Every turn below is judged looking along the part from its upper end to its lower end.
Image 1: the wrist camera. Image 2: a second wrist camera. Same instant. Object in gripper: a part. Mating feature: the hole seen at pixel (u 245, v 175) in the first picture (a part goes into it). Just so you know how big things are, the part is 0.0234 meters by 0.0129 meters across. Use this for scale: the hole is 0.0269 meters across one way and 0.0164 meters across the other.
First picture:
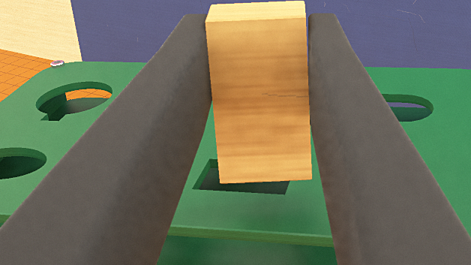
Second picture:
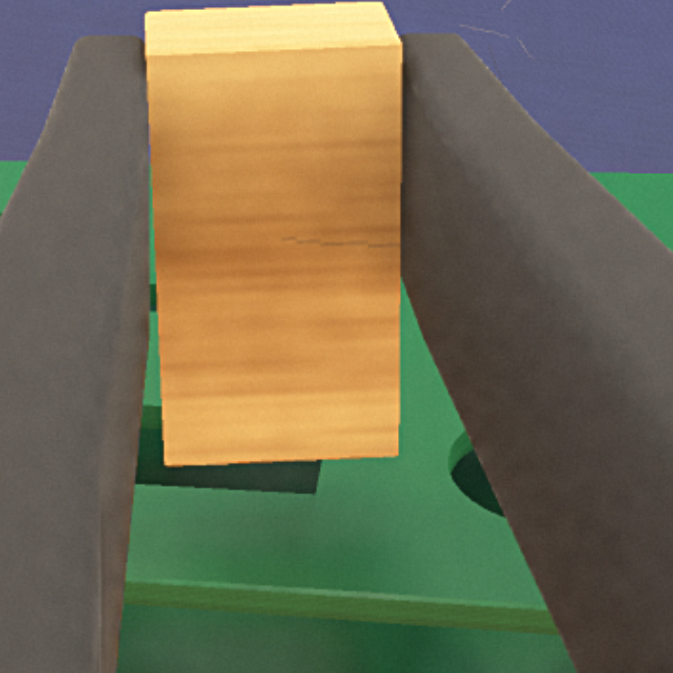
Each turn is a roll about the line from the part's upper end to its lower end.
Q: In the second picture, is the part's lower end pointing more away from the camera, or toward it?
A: away
